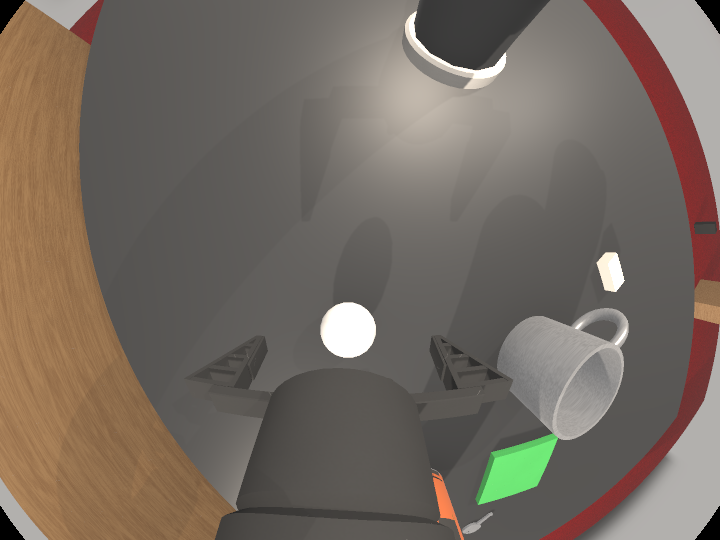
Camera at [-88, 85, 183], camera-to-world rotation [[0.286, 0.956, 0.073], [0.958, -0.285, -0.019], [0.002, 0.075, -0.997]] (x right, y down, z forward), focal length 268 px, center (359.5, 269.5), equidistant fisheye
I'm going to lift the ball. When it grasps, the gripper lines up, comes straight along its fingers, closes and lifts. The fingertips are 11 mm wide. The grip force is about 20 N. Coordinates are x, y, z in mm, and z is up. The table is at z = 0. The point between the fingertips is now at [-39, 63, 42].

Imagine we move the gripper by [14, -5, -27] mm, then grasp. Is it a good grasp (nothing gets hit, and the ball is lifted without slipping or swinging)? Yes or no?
No
